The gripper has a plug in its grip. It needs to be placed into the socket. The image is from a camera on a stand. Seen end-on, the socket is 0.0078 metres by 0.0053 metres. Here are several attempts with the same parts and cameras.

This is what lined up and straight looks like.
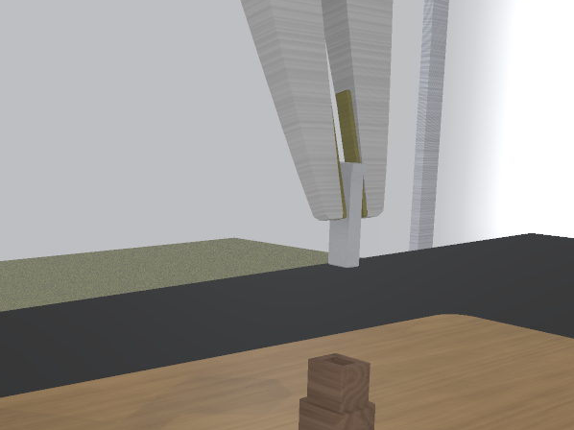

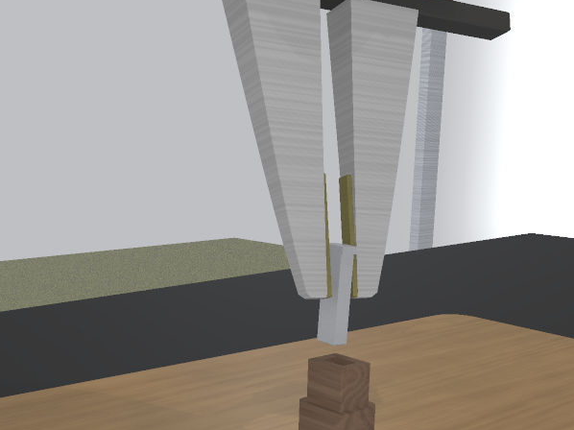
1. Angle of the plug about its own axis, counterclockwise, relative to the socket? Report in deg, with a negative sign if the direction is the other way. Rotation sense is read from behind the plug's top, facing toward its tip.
-4
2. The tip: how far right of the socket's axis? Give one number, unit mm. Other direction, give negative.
-2.3
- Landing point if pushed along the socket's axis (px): (330, 359)
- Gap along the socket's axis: 4.7 mm

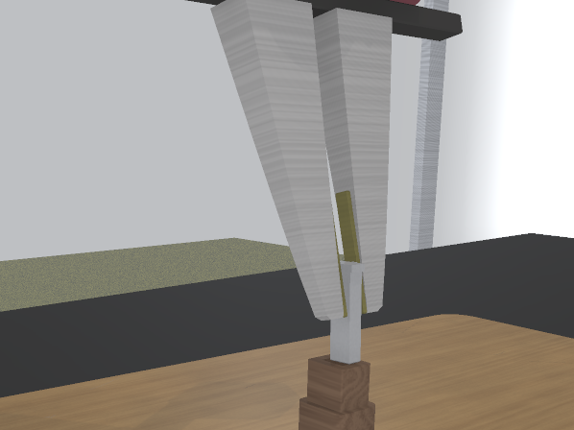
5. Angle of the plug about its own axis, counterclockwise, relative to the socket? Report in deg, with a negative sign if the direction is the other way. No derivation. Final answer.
1
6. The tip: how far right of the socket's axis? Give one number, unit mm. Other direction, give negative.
1.6
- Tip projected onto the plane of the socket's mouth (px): (345, 362)
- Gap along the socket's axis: 0.3 mm

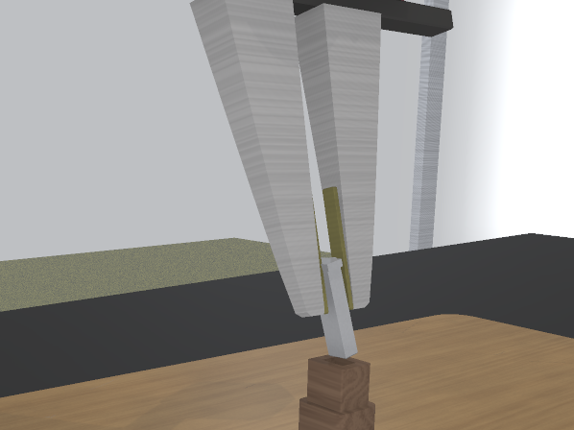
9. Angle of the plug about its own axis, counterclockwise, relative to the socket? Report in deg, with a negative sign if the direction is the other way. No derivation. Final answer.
-4
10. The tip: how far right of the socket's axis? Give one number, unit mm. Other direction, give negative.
1.1
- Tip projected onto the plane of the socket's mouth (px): (343, 360)
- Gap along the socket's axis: 1.6 mm
